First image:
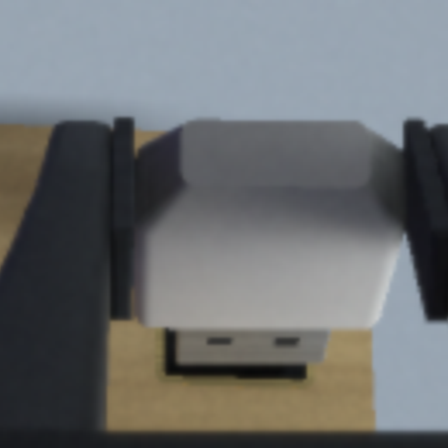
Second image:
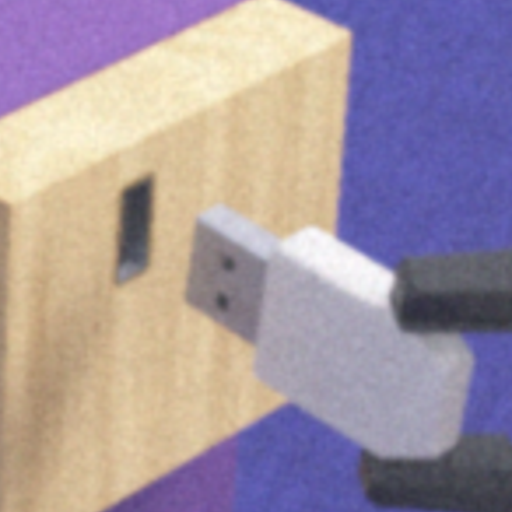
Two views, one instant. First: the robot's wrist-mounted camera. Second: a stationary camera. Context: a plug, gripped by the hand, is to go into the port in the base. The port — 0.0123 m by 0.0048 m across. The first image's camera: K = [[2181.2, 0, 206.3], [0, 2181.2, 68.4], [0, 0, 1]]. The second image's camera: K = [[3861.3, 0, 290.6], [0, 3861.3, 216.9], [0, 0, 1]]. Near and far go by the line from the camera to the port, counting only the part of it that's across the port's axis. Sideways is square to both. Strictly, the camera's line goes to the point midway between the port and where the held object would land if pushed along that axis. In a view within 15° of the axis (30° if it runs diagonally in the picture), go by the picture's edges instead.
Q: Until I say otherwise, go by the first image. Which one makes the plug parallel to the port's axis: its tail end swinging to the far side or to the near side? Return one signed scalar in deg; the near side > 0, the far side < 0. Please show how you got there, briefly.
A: Tip at [249, 338]
30 mm back along its center line: [269, 193]
If it were straight, that would be at [307, 190]
The difference has a component of 15.6 px to the near side
At about 13.05 px/mm, that's 15.6 / 13.05 = 1.2 mm
Its tail end leans asin(1.2 / 30) = 2° that way, so its tip points to the far side
Final answer: -2

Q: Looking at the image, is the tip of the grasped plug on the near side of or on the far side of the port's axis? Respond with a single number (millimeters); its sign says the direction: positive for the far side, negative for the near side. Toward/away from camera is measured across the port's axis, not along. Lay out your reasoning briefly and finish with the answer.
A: The first image: tip at [249, 338], port at [235, 351]
The second image: tip at [201, 252], port at [134, 229]
Let g be the gap along the axis, d the offset away from the first image's camera, and s the offset to the right in the first image
s ≈ 0.7 mm
In the first image it looks 1.4 mm out along the axis: 0.36 g + 0.93 d = 1.4
In the second image it looks 7.9 mm out along the axis: 0.83 g - 0.54 d - 0.18 s = 7.9
Solving: g = 8.5 mm, d = -1.8 mm
Final answer: -1.8

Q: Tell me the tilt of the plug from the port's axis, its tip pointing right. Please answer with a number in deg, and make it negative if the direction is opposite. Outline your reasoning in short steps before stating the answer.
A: Tip at [249, 338]
30 mm back along its center line: [269, 193]
If it were straight, that would be at [307, 190]
The difference has a component of 33.9 px left
At about 14.45 px/mm, that's 33.9 / 14.45 = 2.3 mm
Its tail end leans asin(2.3 / 30) = 4° that way, so its tip points right
Final answer: 4
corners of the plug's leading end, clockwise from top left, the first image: [175, 312], [321, 312], [323, 365], [175, 364]
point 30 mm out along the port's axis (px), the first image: [288, 214]
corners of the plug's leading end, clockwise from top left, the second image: [194, 216], [220, 201], [207, 287], [181, 302]
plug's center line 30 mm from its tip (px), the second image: [403, 377]
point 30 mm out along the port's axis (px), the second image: [334, 334]
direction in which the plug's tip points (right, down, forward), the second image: [-0.75, -0.45, 0.48]
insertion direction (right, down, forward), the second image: [-0.75, -0.38, 0.54]
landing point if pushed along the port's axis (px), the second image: [145, 223]
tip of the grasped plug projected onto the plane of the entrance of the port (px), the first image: [235, 372]
